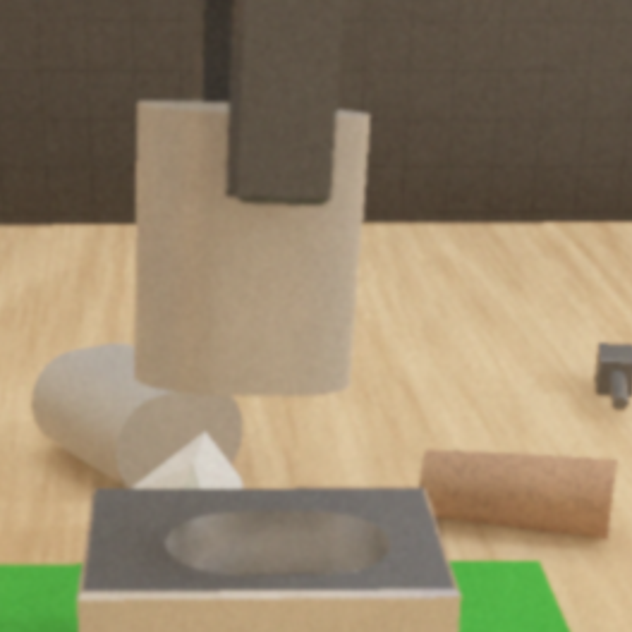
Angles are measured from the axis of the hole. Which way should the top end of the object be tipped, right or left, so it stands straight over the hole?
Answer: It should be tipped left.

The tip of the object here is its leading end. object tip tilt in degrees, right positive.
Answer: -2

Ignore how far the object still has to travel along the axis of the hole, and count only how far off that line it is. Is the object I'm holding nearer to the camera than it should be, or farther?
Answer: It's nearer than it should be.

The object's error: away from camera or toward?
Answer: Toward the camera.

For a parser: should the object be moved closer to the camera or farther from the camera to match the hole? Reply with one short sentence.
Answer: It should be moved farther from the camera.

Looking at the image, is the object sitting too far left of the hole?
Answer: Yes

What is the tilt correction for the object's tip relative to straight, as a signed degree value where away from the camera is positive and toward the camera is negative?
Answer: +7°
